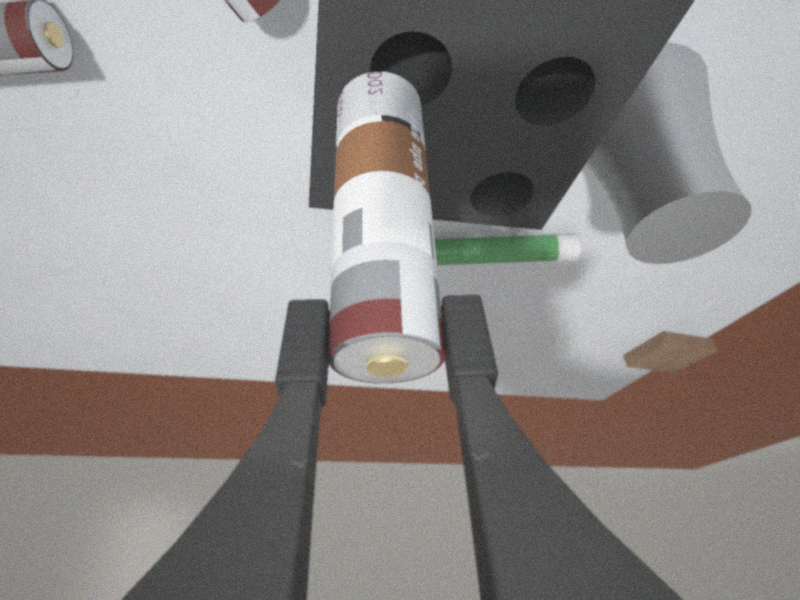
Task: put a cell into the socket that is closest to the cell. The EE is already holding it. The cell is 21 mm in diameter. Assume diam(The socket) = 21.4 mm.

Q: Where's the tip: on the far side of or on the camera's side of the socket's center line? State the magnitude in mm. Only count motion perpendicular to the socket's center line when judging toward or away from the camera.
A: far side, 2.6 mm
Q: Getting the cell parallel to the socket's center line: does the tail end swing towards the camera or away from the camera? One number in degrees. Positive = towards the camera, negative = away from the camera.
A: 0
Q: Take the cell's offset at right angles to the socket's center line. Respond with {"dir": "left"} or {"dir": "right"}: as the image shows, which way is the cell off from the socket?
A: {"dir": "left"}
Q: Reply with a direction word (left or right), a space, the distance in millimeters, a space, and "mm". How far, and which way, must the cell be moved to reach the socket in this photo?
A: right 8.6 mm
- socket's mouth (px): (411, 71)
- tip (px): (379, 108)
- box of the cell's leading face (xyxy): [337, 70, 420, 141]
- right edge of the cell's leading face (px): (420, 106)
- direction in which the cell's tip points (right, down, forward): [-0.04, -0.85, 0.53]
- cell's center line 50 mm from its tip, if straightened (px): (384, 271)
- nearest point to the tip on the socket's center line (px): (413, 97)
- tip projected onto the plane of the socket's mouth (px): (378, 82)
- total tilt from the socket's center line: 0°
